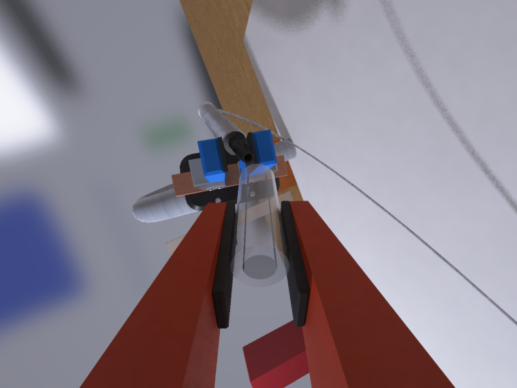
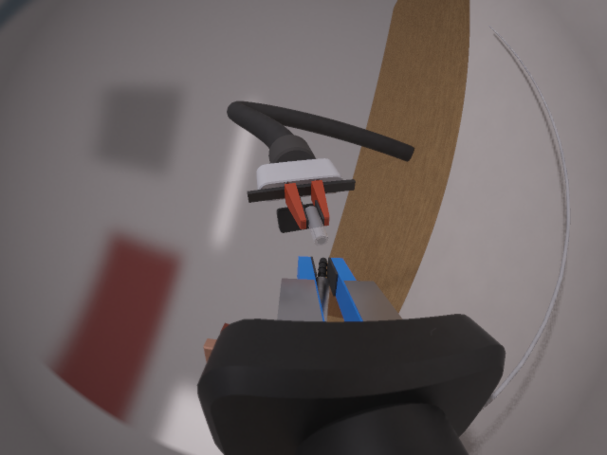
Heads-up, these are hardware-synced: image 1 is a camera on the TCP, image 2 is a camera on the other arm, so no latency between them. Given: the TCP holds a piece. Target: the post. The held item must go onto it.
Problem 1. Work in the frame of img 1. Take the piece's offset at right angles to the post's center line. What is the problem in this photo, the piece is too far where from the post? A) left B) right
A
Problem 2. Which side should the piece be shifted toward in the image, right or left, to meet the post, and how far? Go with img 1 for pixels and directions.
Right, 3.4 mm
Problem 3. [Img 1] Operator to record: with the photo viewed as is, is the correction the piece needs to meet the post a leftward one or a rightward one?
Rightward
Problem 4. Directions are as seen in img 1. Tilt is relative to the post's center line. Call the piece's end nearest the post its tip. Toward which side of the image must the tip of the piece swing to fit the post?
Left
